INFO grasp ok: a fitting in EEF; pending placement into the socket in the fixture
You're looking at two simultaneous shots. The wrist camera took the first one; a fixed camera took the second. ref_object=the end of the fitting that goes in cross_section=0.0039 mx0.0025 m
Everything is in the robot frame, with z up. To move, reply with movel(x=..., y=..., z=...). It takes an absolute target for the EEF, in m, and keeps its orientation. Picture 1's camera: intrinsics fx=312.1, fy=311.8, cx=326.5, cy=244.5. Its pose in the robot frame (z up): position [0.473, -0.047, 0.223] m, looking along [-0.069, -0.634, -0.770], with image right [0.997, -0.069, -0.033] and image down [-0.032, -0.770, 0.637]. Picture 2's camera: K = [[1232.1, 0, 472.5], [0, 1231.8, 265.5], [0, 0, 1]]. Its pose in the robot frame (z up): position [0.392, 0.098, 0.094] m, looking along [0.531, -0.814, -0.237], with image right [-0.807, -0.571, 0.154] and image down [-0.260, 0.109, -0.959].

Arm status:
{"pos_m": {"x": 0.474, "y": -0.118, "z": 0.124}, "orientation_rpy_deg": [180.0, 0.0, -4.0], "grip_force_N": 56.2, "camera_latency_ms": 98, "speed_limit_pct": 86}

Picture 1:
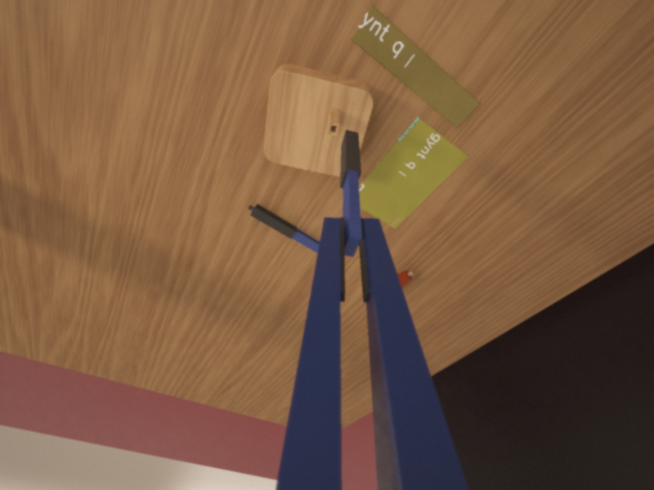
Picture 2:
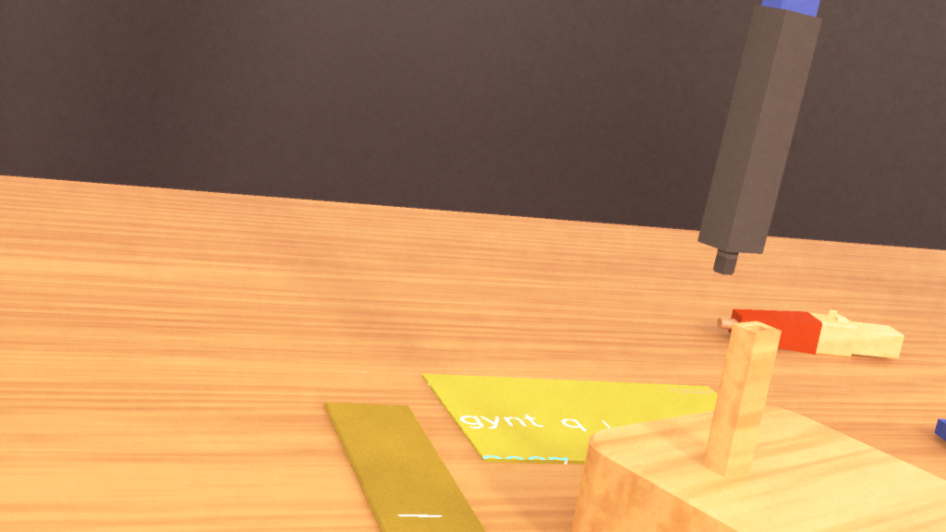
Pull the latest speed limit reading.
86%
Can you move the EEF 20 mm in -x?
movel(x=0.454, y=-0.118, z=0.124)
